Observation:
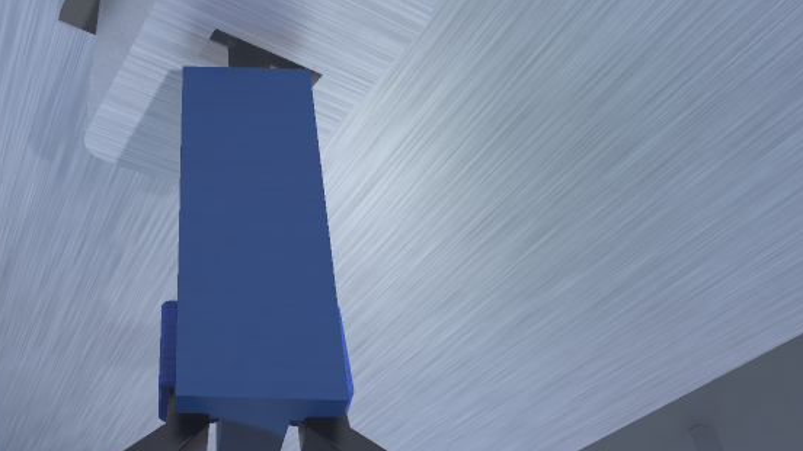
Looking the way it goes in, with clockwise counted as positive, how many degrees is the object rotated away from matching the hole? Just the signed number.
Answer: -25.3
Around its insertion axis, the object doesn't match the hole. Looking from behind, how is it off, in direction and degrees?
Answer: Counter-clockwise by 25.3°
